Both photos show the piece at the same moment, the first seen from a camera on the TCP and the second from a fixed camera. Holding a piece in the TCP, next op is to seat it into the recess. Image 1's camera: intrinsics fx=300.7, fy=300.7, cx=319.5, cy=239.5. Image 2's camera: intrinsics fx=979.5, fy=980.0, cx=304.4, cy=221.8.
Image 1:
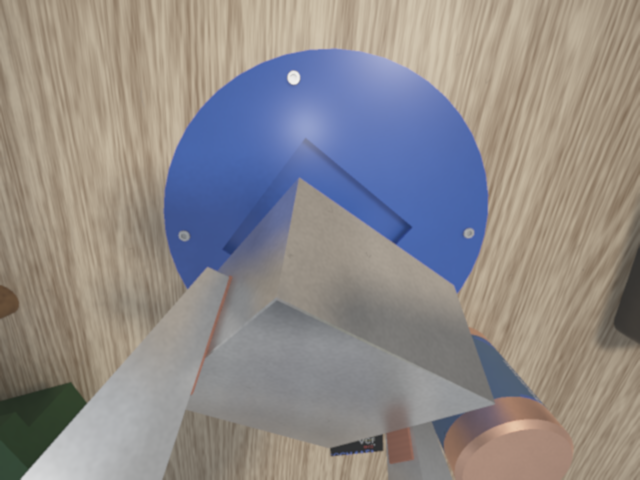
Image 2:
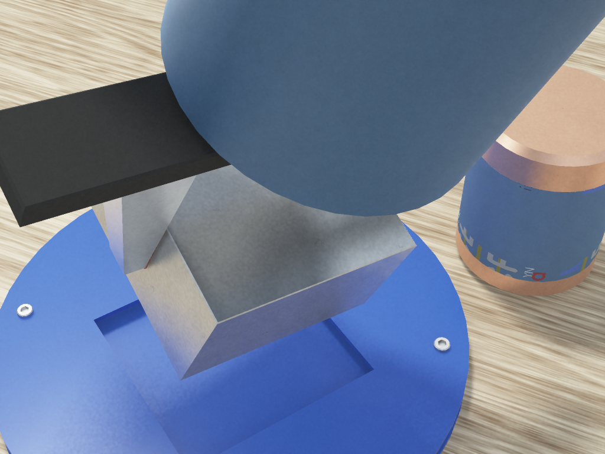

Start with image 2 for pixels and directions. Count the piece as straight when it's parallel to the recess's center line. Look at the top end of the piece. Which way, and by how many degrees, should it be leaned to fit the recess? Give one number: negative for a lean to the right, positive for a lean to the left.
+18°
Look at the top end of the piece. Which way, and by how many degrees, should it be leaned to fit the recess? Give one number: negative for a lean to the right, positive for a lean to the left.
+18°
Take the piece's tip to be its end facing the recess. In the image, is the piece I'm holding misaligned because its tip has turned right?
No
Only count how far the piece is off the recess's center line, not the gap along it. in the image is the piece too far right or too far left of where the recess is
too far right
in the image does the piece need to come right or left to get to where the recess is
left
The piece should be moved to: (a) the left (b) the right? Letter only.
a
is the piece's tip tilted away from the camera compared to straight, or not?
yes
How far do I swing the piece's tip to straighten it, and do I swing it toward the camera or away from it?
15°, toward the camera
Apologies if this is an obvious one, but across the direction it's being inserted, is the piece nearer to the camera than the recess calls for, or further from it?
nearer
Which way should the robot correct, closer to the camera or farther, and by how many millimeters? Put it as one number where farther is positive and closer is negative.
+1 mm
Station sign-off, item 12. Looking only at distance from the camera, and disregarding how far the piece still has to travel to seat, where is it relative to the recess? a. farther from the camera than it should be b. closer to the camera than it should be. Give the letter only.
b
